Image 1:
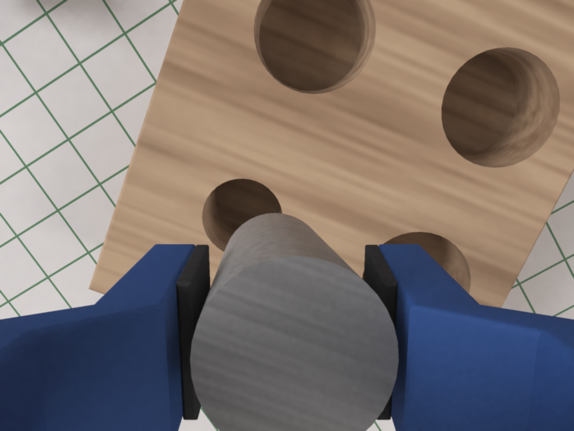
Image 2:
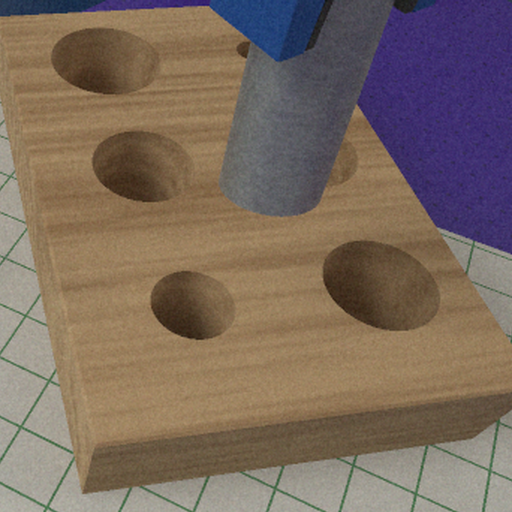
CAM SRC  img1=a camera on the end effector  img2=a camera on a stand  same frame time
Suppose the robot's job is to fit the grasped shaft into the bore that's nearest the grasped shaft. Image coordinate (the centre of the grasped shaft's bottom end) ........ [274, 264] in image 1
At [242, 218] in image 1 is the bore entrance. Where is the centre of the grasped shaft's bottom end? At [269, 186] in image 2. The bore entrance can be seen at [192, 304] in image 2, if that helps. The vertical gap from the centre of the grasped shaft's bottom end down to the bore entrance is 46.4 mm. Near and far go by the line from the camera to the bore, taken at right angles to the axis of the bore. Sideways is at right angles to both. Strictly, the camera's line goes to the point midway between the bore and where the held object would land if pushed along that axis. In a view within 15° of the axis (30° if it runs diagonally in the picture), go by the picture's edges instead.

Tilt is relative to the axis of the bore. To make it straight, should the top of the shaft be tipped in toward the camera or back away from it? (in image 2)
It should be tipped 8 degrees in toward the camera.
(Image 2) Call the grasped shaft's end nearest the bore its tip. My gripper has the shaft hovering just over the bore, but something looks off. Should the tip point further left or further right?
Further left.
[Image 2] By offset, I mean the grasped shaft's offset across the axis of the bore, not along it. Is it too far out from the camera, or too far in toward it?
Too far out from the camera, 9.7 mm.
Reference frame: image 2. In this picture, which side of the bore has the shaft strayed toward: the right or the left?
It has strayed toward the right.
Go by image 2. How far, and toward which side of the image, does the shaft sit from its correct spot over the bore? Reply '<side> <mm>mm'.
right 7.6mm
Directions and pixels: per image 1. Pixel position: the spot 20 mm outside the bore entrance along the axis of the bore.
[237, 234]
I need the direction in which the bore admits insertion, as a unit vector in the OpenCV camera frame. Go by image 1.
[0.00, -0.24, 0.97]
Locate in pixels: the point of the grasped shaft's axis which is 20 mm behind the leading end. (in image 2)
[289, 118]
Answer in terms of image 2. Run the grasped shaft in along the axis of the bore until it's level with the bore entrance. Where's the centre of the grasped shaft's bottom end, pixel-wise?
[223, 291]
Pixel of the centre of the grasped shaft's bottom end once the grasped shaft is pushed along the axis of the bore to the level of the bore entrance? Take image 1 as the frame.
[277, 220]
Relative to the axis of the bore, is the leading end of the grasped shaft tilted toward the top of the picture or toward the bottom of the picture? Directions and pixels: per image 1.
down
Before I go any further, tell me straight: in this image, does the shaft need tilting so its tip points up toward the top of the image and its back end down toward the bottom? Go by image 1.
Yes
